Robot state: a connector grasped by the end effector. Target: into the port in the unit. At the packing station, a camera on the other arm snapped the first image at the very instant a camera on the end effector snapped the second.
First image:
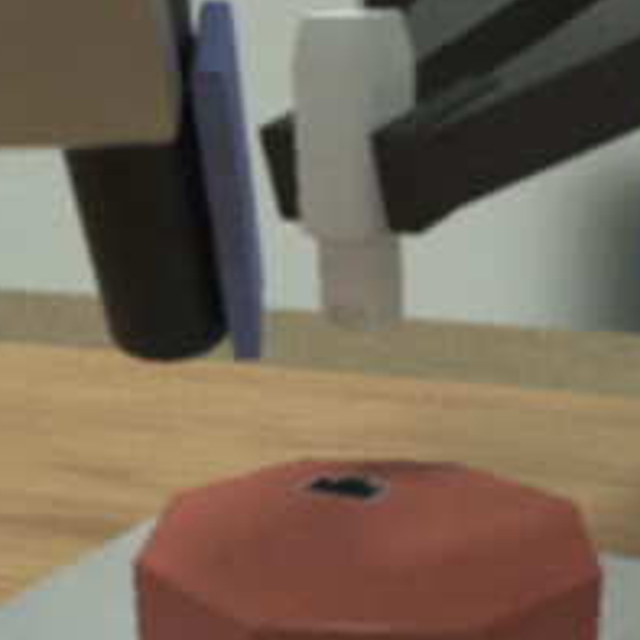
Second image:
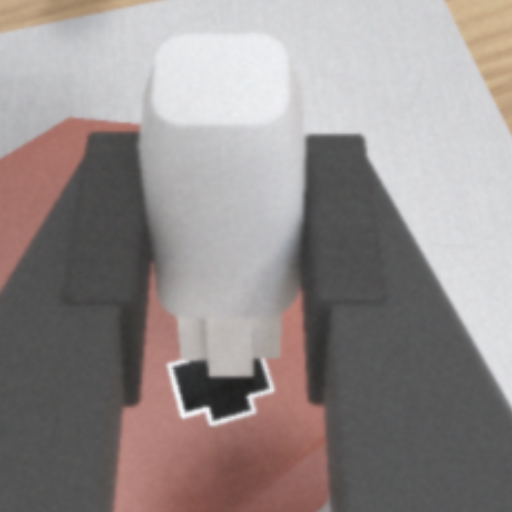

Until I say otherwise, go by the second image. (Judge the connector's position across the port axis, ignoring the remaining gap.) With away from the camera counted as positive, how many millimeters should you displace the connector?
5.9 mm
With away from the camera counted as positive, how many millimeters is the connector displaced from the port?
-5.9 mm
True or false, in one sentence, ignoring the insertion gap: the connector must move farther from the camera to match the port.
True, it must move farther from the camera.
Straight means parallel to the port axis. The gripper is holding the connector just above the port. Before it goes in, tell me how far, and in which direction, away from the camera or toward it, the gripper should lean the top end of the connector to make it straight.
5 degrees, toward the camera
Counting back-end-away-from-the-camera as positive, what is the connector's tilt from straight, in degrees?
5 degrees
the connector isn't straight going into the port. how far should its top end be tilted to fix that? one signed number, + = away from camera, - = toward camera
-5°
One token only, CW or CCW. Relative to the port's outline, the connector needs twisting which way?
CCW
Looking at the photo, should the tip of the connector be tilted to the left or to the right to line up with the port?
To the left.
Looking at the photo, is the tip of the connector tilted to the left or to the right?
To the right.
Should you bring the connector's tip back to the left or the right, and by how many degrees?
The left, 2°
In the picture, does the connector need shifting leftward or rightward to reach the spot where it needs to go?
It needs shifting leftward.
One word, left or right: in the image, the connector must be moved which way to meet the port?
left
